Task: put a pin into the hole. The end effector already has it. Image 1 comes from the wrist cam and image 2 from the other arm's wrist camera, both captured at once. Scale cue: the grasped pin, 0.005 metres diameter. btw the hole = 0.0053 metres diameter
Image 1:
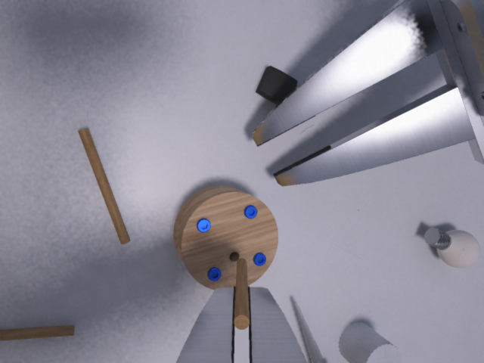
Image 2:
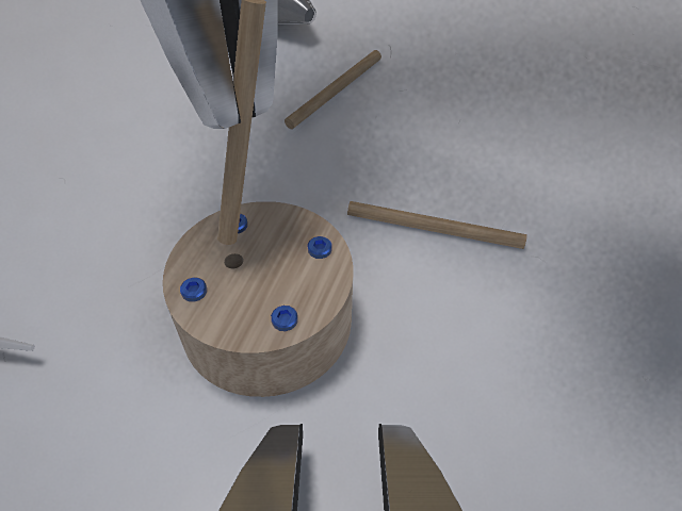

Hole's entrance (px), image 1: (234, 256)
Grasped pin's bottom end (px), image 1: (241, 263)
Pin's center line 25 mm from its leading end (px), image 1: (241, 282)
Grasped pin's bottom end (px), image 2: (227, 239)
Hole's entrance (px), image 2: (233, 261)
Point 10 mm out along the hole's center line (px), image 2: (228, 237)
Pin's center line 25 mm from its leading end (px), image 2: (236, 154)
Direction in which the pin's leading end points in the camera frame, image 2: [-0.20, 0.80, 0.57]
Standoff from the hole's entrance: 10.0 mm
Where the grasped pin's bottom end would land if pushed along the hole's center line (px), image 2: (232, 262)
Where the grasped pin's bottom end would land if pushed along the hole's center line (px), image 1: (235, 256)
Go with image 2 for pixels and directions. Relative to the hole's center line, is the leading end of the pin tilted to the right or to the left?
Left
